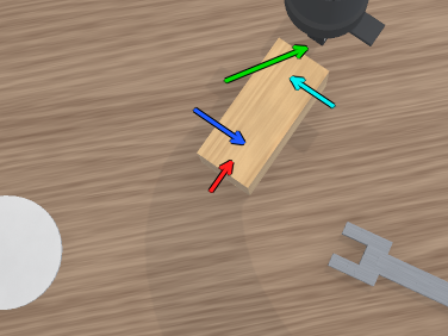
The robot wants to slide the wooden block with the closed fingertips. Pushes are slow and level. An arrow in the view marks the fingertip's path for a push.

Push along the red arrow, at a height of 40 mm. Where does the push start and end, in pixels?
From (211, 190) to (230, 162)

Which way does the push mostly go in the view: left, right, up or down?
up

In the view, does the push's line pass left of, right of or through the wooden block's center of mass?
Through it

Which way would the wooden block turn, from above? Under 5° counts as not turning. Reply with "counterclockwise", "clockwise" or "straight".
straight
